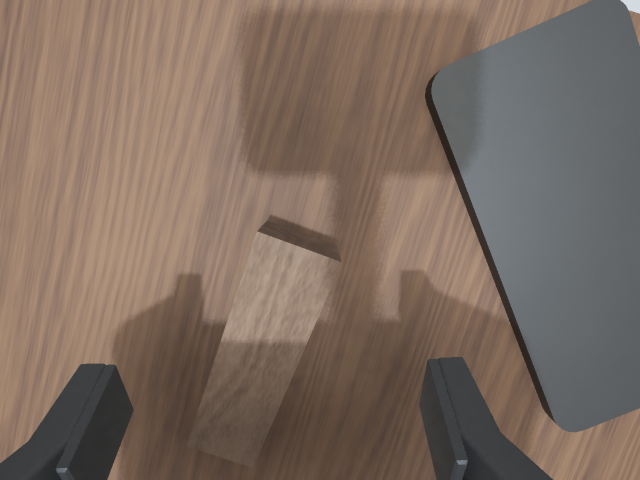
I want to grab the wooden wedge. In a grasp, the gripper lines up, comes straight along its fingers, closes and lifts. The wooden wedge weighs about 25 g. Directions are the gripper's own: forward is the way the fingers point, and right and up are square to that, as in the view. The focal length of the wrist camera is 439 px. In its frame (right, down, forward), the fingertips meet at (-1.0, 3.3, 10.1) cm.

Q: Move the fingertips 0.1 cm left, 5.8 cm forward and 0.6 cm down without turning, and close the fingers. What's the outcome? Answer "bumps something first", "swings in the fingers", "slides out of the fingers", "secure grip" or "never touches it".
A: secure grip

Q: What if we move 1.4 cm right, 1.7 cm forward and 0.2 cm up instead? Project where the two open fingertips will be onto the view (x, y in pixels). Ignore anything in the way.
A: (199, 327) and (462, 322)
